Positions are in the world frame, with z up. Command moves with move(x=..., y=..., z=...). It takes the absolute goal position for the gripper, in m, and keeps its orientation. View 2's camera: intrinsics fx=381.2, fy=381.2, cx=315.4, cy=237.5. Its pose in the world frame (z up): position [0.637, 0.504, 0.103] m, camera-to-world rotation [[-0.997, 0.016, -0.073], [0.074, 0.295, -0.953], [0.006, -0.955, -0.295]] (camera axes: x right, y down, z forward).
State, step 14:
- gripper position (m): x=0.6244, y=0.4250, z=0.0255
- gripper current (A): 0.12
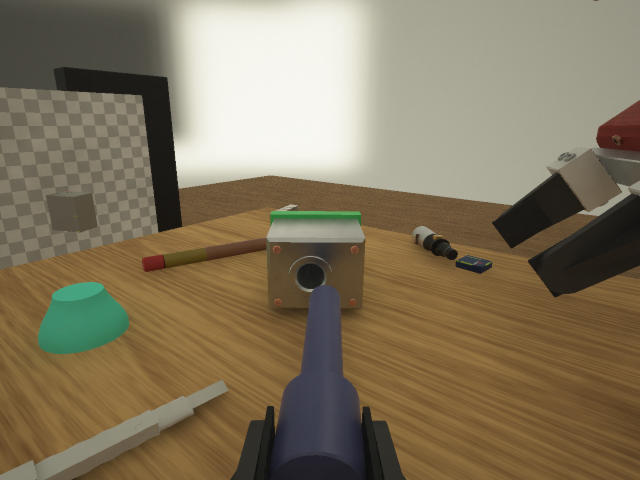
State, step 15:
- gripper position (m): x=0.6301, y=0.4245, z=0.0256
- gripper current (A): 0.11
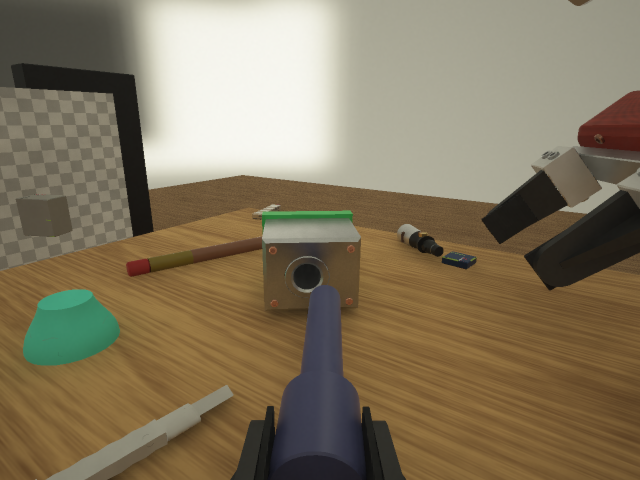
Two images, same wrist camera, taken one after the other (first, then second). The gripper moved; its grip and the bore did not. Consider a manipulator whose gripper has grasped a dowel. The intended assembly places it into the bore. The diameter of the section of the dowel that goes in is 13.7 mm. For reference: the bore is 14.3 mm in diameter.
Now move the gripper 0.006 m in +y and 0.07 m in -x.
move(x=0.5601, y=0.4305, z=0.0256)

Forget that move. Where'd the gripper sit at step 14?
x=0.6244, y=0.4250, z=0.0255
